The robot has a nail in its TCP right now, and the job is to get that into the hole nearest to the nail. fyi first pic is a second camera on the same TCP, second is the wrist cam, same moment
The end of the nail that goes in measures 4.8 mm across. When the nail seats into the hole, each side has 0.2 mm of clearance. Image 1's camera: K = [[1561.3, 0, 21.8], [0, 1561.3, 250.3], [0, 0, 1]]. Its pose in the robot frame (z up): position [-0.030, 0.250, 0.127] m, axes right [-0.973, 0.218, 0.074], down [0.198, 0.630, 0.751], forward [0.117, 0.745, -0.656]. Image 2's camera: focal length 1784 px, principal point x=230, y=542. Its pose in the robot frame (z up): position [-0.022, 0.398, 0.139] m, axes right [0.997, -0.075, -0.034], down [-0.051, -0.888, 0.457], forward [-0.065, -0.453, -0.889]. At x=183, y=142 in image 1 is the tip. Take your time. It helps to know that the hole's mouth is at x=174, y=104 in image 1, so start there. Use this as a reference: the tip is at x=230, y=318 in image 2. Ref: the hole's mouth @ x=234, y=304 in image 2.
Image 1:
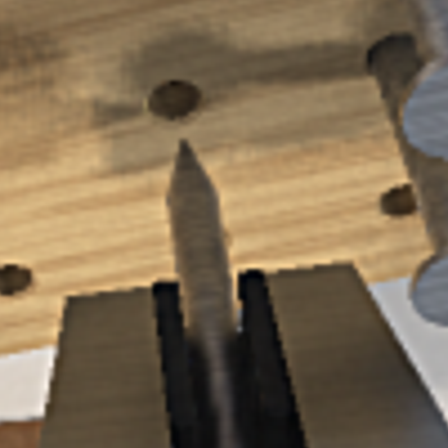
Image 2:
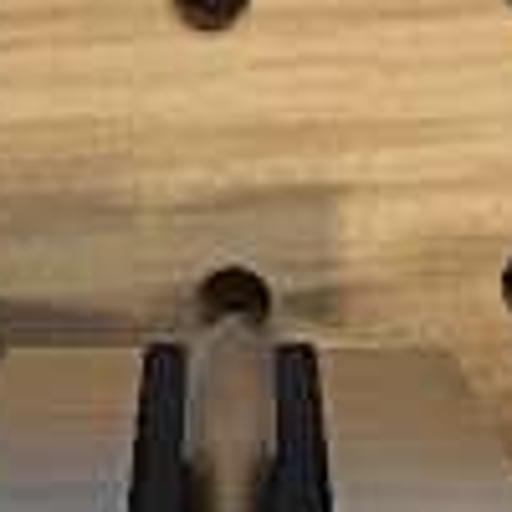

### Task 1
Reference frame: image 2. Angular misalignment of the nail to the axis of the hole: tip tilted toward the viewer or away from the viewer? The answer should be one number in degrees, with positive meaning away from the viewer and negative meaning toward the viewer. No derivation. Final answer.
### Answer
-0.2

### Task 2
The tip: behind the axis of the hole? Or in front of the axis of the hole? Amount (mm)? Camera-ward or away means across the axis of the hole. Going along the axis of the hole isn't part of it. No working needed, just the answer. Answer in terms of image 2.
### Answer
0.6 mm in front

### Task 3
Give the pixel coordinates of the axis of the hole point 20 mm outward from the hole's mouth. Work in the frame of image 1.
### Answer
x=206, y=262

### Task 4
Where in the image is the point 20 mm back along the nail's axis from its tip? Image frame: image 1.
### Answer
x=208, y=307

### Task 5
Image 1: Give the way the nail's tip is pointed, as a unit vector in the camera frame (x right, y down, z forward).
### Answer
[-0.04, -0.75, 0.66]

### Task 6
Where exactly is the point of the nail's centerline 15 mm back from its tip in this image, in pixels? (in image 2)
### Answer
x=230, y=406

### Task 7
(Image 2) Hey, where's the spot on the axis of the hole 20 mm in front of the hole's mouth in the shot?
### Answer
x=224, y=416

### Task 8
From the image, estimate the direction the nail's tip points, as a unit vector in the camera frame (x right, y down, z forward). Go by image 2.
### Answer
[0.00, -0.46, 0.89]

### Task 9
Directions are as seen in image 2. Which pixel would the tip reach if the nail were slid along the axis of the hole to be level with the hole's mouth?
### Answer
x=232, y=296

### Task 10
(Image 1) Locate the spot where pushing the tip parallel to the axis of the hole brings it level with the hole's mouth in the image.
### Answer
x=176, y=108
